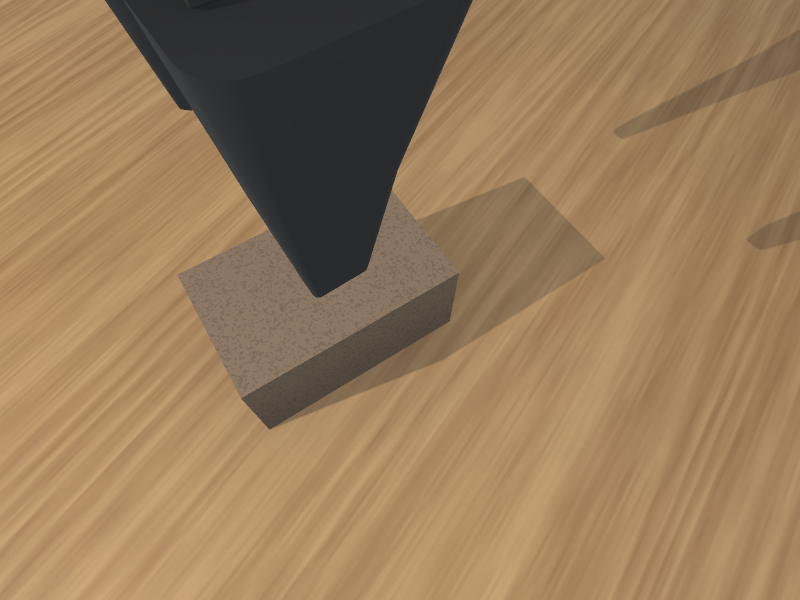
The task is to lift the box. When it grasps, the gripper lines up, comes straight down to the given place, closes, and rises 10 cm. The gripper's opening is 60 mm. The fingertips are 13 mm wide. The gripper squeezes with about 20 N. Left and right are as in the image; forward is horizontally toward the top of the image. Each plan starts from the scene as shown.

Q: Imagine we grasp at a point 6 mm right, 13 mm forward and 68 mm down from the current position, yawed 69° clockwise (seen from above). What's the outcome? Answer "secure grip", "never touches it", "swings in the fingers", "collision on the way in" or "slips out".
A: collision on the way in

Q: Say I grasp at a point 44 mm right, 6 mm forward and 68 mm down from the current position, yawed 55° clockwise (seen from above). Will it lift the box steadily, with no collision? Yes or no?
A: No

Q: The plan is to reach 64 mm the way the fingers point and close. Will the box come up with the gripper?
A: Yes

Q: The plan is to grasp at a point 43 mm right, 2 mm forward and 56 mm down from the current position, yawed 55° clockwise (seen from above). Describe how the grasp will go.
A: It slips out as the fingers close.

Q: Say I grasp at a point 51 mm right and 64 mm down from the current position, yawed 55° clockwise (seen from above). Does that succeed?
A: No

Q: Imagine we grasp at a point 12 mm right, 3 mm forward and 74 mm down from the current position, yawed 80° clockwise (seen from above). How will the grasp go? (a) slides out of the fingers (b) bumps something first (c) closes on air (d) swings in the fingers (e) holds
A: b

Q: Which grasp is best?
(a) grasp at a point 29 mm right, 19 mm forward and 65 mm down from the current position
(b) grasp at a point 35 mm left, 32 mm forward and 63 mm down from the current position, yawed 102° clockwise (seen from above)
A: (a)

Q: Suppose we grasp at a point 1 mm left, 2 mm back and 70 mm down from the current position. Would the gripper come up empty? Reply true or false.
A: false

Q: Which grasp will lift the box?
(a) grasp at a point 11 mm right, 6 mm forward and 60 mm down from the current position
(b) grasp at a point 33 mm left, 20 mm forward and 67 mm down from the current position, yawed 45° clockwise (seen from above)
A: (a)

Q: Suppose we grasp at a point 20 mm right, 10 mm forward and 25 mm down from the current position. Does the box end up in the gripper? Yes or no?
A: No
